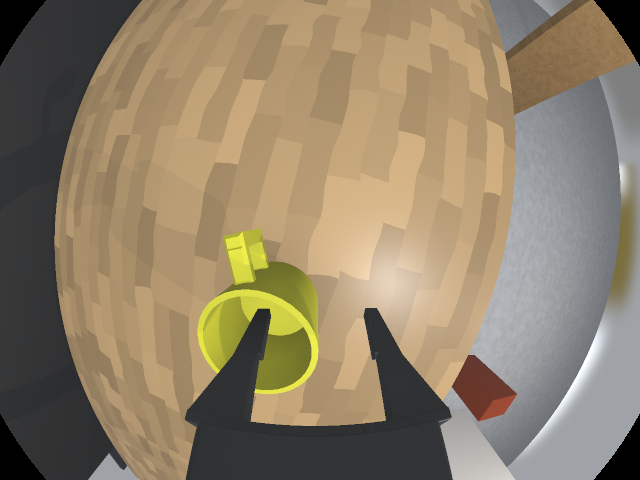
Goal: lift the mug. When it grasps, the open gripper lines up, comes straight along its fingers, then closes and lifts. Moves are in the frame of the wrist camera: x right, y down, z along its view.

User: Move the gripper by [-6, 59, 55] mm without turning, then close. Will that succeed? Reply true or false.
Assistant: false

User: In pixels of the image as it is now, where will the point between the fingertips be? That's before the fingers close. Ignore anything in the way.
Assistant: [311, 354]

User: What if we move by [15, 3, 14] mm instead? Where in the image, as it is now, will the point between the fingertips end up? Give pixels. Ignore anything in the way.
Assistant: [341, 309]
